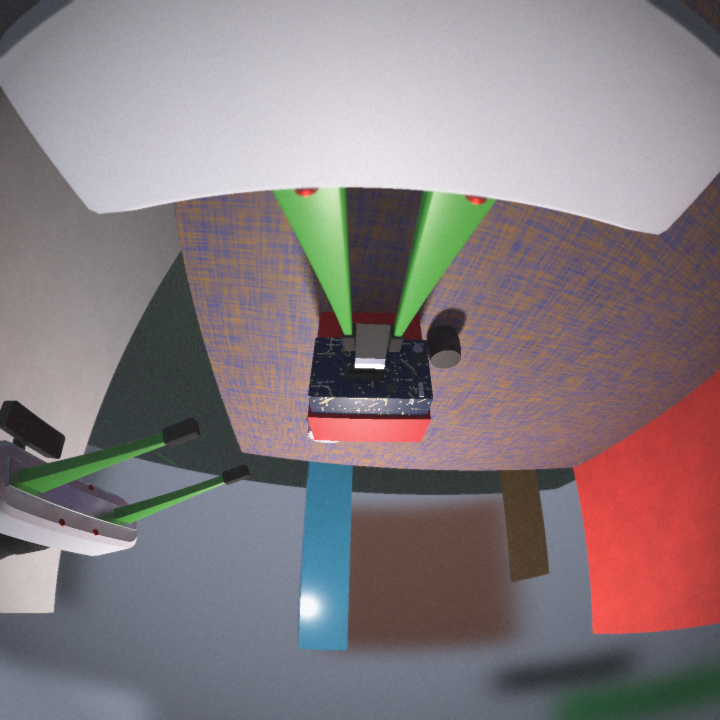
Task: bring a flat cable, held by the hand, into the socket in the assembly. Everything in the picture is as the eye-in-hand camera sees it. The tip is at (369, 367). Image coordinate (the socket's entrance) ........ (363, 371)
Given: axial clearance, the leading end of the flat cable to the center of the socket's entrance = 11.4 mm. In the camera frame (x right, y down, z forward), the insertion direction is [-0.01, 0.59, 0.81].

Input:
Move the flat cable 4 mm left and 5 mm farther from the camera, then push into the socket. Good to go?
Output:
Yes. It's already straight, so go ahead.

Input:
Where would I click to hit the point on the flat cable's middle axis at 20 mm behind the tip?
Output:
(371, 347)

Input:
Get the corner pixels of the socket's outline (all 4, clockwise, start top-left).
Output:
(348, 369), (377, 370), (377, 373), (348, 372)

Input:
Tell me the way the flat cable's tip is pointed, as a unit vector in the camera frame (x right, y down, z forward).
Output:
[-0.03, 0.57, 0.82]

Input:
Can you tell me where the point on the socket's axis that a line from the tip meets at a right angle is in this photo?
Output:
(363, 361)

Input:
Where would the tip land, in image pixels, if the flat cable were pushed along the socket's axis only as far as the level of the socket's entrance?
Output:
(368, 377)

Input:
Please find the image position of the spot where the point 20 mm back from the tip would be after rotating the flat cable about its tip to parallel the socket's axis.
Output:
(370, 347)
